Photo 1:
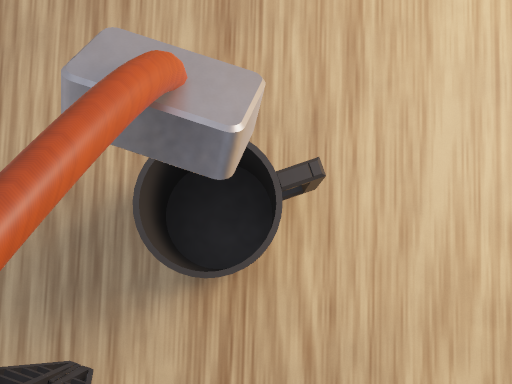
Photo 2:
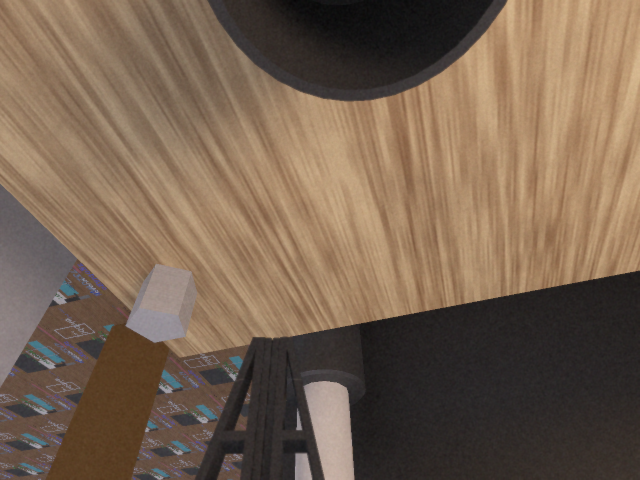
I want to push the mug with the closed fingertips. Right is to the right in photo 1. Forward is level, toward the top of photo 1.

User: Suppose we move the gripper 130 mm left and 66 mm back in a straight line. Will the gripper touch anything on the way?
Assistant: No
